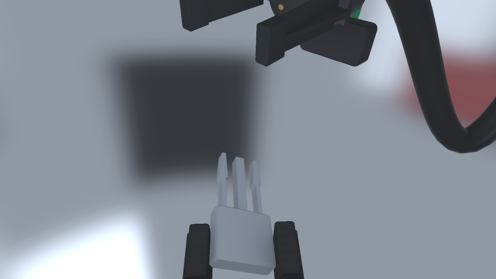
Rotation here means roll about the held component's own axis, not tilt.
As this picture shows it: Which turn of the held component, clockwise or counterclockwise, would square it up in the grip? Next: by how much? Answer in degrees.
23.1 degrees counterclockwise
